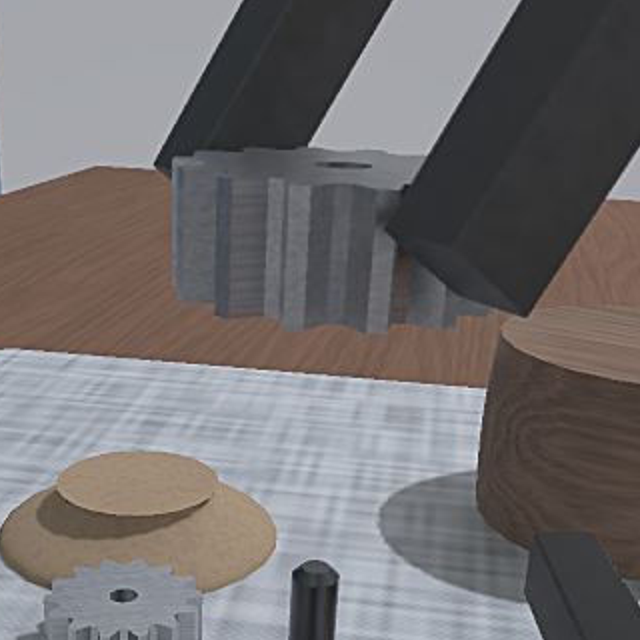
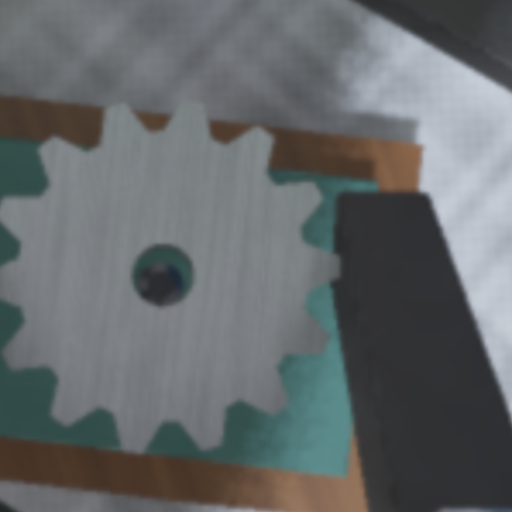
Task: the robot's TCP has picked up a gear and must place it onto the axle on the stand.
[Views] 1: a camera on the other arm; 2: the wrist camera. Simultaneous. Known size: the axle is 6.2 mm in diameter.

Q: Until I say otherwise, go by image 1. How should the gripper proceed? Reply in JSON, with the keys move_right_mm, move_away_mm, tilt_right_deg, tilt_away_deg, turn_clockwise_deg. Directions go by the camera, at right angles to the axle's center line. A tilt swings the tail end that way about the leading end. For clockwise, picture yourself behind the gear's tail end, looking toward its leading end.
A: {"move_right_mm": 0.0, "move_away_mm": -0.1, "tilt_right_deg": 0, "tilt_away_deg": 0, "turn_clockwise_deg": 0}
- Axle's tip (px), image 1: (316, 566)
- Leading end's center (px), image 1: (334, 291)
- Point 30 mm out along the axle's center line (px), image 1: (331, 336)
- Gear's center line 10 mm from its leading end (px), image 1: (340, 198)
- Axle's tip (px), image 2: (160, 285)
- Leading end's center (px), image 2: (162, 278)
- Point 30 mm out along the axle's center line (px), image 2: (161, 278)
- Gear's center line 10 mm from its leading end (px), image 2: (162, 276)
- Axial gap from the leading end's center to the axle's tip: 0.035 m
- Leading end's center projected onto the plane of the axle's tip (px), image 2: (161, 285)
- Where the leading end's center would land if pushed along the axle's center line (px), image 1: (316, 566)

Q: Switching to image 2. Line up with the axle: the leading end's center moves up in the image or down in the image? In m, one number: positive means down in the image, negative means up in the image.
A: 0.000
